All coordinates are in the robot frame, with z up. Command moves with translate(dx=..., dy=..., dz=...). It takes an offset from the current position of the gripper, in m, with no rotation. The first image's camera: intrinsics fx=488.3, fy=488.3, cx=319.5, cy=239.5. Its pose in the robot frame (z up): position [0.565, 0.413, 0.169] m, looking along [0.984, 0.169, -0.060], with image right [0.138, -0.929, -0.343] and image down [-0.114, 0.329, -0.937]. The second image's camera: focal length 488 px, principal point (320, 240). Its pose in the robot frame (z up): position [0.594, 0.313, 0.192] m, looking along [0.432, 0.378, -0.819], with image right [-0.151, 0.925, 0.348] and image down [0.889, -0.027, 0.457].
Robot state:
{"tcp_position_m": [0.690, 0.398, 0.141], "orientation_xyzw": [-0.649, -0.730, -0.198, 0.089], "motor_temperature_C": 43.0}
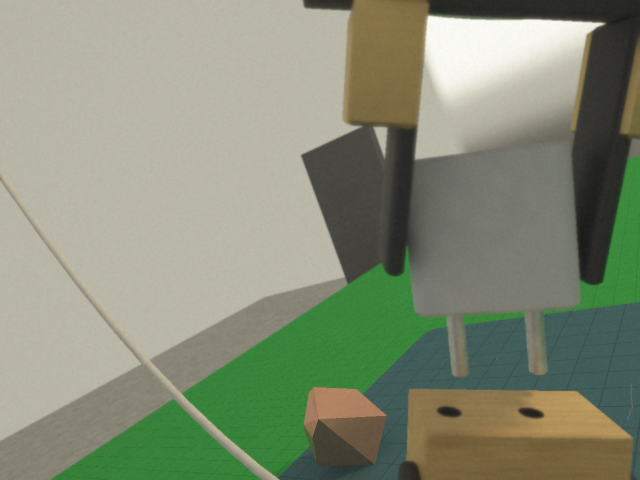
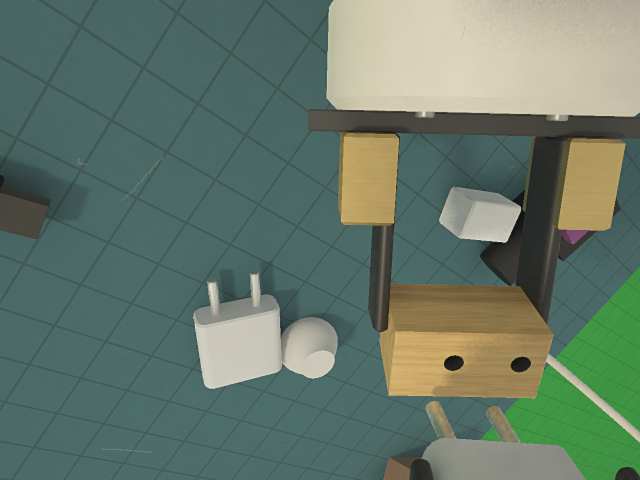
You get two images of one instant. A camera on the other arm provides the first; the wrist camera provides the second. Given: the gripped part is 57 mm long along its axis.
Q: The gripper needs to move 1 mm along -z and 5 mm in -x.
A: translate(dx=-0.005, dy=0.000, dz=-0.001)
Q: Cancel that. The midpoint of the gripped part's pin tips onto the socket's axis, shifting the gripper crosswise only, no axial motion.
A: translate(dx=-0.013, dy=0.004, dz=0.002)
